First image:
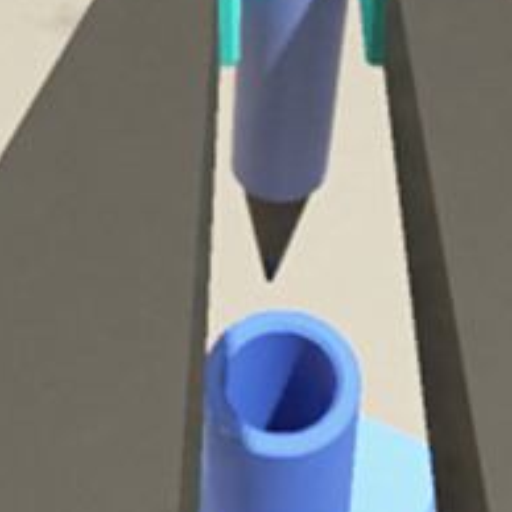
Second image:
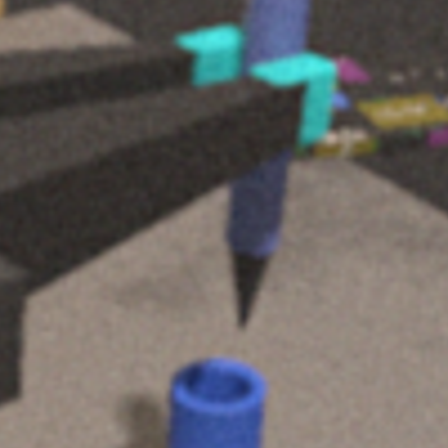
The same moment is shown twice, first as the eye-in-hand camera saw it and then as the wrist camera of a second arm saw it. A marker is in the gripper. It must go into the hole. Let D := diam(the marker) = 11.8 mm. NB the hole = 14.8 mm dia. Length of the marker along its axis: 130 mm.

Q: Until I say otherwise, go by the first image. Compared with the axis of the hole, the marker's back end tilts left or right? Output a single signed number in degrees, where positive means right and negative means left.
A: 2.9
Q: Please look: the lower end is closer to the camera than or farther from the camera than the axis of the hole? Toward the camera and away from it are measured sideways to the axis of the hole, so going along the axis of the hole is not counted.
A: farther
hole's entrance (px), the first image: (281, 377)
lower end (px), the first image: (269, 279)
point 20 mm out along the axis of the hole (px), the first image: (282, 285)
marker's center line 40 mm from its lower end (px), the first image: (288, 58)
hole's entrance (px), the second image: (217, 383)
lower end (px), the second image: (241, 330)
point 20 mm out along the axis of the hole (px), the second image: (221, 304)
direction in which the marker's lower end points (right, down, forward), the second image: [-0.02, 0.84, 0.55]
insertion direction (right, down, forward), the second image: [0.01, 0.86, 0.51]
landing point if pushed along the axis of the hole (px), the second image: (239, 367)
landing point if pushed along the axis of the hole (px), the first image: (269, 321)
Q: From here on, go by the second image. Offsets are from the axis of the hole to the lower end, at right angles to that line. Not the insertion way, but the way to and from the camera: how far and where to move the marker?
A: 7 mm closer to the camera
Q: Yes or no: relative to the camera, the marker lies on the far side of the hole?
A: Yes
